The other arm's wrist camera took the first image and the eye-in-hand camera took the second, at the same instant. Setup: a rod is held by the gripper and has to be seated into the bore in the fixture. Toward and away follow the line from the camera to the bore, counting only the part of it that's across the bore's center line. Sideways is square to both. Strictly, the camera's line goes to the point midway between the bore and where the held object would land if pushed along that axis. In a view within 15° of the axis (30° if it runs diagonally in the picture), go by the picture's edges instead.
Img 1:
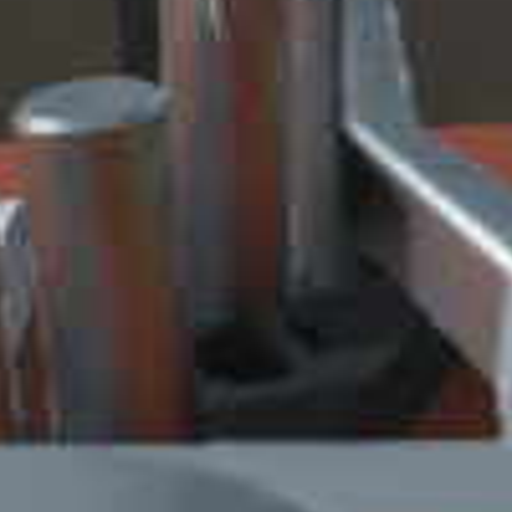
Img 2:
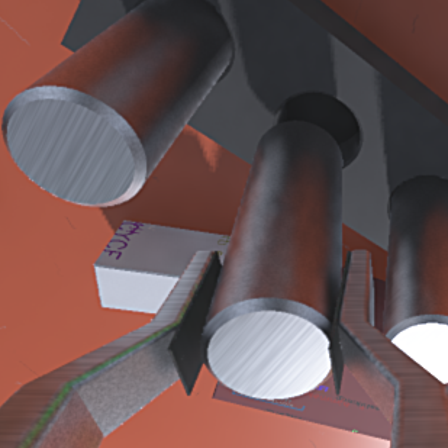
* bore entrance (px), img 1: (256, 348)
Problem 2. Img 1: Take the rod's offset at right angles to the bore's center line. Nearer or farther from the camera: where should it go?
nearer
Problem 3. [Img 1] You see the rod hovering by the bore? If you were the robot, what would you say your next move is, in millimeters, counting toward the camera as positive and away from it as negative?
+4.3 mm
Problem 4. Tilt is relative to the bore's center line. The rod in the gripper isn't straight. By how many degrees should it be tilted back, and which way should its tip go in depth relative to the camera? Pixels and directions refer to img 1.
5°, tip toward the camera
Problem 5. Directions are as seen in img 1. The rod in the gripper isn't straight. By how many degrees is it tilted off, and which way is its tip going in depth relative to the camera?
5°, tip away from the camera
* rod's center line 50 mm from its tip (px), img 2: (287, 245)
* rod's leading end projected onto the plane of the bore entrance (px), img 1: (236, 340)
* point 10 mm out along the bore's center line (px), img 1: (252, 304)
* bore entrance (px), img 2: (318, 133)
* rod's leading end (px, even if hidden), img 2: (300, 158)
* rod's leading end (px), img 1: (232, 297)
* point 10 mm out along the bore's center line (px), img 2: (314, 148)
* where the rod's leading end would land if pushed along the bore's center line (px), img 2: (304, 144)
